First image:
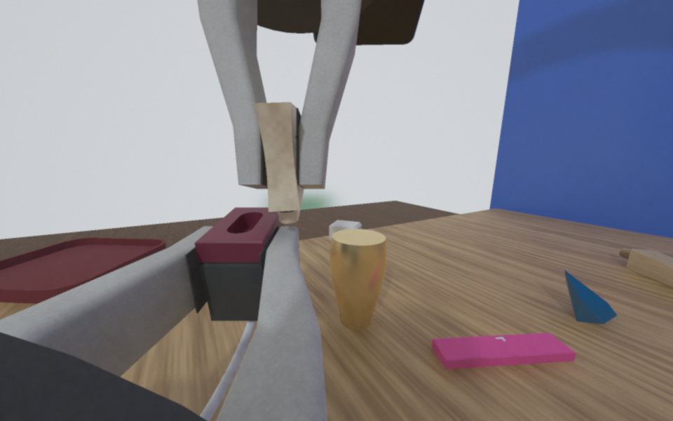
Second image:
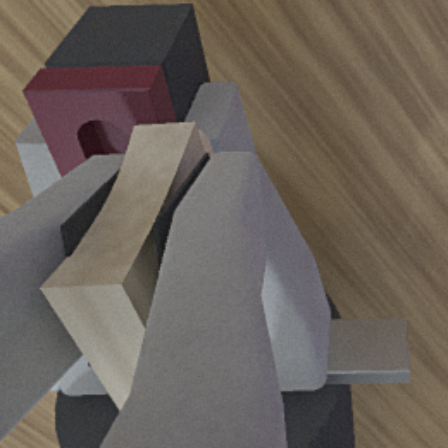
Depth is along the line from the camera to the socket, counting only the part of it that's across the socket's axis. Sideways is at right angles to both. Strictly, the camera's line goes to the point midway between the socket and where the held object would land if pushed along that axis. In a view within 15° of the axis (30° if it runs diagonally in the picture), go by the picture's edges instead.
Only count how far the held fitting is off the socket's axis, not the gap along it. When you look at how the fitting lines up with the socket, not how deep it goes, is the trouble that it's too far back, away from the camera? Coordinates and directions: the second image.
No
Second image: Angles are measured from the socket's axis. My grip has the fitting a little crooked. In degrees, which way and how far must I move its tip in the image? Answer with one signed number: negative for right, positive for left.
2°
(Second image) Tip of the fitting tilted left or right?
Right
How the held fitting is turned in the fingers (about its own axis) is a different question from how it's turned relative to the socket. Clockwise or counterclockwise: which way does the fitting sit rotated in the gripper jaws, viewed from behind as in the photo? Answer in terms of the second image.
Counterclockwise
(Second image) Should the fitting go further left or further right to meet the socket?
left
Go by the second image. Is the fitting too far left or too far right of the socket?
right
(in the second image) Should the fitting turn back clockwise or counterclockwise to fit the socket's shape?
clockwise
